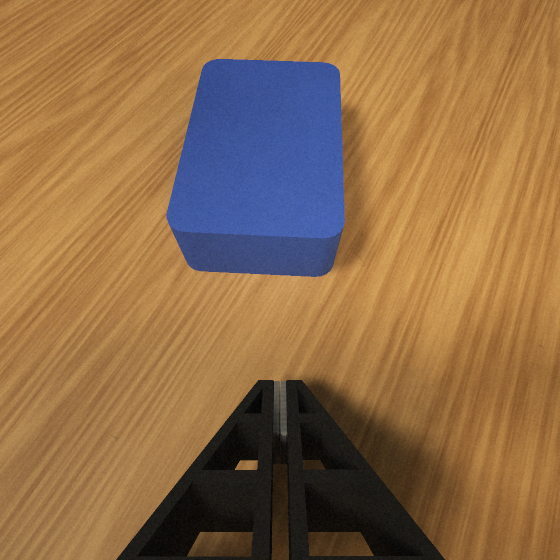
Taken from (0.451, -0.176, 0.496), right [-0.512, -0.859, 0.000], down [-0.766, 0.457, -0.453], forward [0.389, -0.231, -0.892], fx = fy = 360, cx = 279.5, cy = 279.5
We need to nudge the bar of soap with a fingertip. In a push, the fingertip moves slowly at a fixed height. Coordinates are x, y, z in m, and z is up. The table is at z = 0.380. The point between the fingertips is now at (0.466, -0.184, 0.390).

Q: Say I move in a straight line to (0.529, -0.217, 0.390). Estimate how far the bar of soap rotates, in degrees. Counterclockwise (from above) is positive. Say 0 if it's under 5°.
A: 0
